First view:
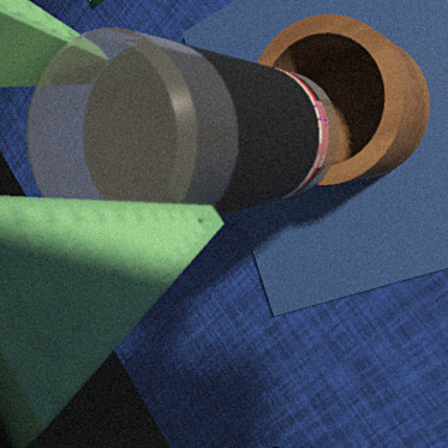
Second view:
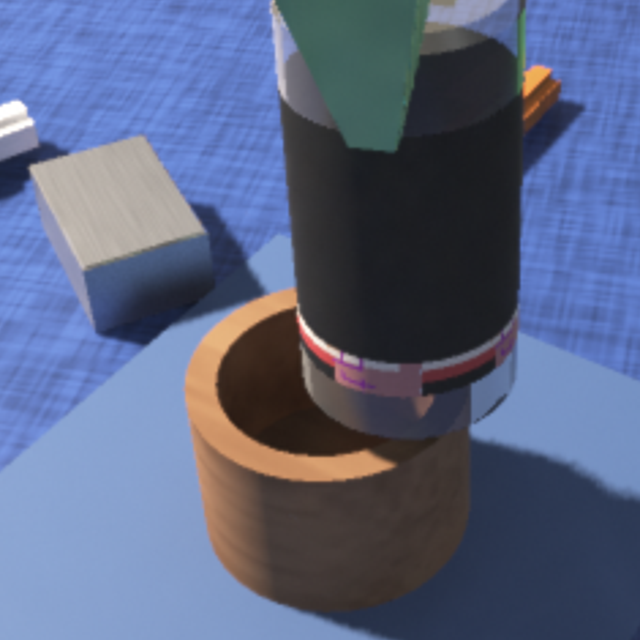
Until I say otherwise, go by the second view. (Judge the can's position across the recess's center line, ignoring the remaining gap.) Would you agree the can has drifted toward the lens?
Yes
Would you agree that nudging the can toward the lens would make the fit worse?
Yes
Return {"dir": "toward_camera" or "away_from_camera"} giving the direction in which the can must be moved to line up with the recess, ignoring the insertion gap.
{"dir": "away_from_camera"}
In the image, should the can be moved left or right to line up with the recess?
Left
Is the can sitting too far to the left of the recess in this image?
No
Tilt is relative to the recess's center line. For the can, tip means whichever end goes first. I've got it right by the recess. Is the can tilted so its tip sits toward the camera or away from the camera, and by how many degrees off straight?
Tip toward the camera, 4°
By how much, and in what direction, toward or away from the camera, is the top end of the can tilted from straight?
4° away from the camera
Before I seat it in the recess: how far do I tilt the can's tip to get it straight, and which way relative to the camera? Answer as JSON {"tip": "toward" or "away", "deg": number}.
{"tip": "away", "deg": 4}
